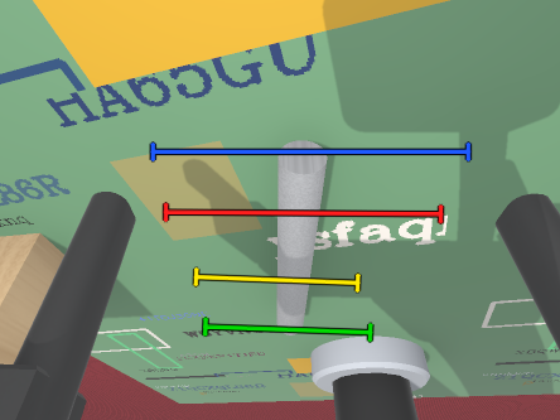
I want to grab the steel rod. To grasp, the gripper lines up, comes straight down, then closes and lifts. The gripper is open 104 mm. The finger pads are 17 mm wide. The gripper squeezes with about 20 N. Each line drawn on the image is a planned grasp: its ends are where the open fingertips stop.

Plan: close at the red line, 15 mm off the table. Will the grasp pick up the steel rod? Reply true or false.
false
